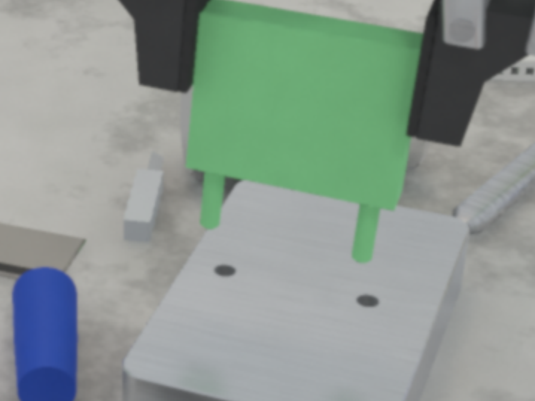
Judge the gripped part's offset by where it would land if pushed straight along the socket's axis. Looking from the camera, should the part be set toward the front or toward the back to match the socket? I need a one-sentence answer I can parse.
It should be set toward the back.
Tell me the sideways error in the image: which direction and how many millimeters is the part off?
Left, 3.0 mm
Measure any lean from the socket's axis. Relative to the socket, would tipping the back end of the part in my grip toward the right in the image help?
No
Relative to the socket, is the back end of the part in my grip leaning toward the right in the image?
Yes
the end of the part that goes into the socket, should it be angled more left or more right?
right
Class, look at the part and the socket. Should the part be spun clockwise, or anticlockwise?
clockwise
